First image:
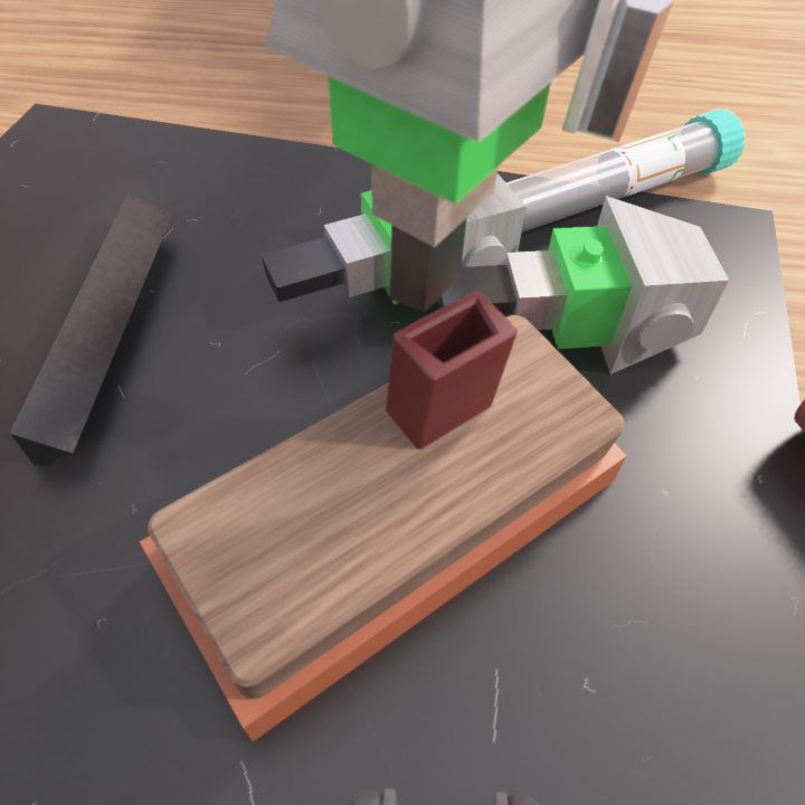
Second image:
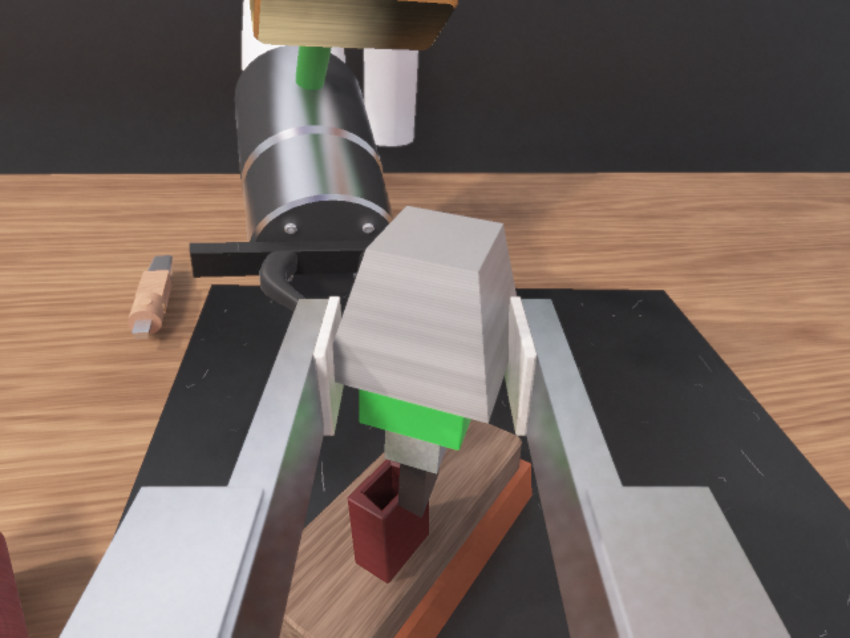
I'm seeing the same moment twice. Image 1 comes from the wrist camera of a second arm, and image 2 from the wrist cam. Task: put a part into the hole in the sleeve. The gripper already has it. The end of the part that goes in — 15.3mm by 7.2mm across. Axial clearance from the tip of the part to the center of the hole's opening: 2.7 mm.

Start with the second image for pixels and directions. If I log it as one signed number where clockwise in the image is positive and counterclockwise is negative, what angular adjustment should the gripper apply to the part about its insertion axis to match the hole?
17°
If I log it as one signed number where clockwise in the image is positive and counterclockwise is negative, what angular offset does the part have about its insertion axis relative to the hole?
-17°
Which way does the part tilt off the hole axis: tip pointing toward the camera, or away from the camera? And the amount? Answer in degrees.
Away, 3°
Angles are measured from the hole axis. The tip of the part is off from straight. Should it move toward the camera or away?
toward
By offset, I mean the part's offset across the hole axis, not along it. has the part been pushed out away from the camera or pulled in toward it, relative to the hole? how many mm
pulled in toward the camera, 6.9 mm
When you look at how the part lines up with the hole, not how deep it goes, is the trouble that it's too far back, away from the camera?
No
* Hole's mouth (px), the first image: (456, 332)
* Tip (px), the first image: (427, 287)
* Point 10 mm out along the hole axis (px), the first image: (464, 298)
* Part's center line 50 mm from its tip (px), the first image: (446, 34)
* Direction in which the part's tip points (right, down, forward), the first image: [-0.02, 0.59, 0.81]
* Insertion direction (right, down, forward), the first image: [-0.08, 0.53, 0.84]
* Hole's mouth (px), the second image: (388, 482)
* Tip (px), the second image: (417, 493)
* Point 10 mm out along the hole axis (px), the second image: (387, 457)
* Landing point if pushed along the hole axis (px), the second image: (418, 499)
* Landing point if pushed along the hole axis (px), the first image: (426, 296)
